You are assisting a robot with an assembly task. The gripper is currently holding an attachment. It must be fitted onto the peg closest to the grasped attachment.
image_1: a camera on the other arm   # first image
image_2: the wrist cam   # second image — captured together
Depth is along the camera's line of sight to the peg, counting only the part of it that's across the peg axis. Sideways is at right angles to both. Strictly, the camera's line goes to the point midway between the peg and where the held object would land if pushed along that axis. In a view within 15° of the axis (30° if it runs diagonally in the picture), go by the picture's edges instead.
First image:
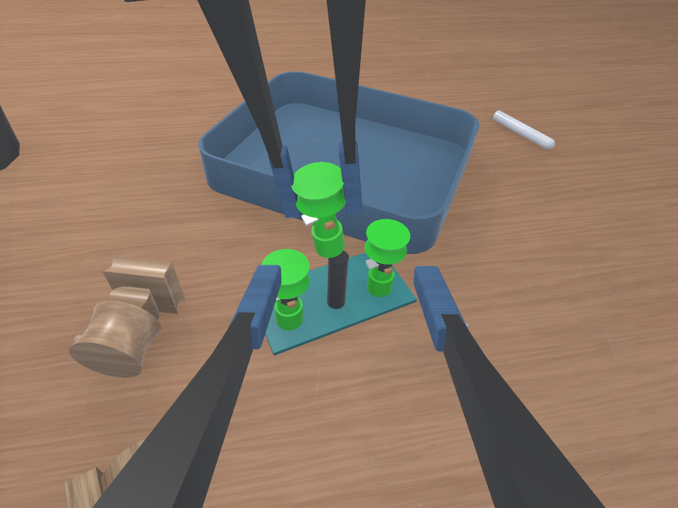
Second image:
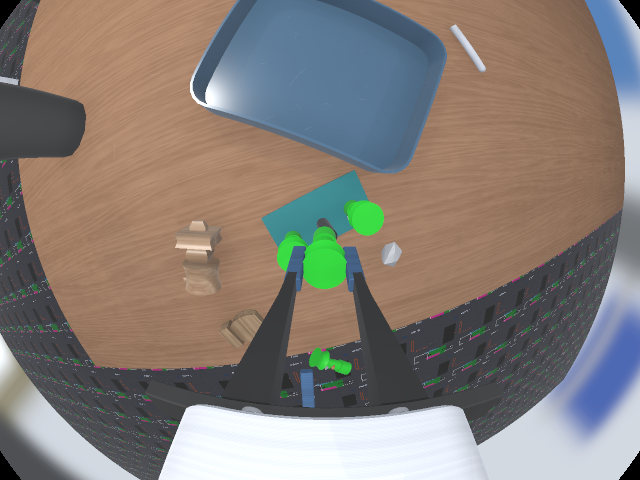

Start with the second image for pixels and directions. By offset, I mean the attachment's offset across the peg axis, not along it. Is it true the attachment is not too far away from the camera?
Yes
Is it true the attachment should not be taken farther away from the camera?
No
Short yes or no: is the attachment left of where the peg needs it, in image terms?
Yes
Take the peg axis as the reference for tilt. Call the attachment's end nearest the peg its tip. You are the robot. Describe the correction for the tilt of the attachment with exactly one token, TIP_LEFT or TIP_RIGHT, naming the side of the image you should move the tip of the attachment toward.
TIP_LEFT
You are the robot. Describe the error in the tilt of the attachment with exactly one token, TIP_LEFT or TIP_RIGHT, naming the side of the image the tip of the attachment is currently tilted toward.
TIP_RIGHT
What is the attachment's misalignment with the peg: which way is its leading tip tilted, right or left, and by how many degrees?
Right, 9 degrees
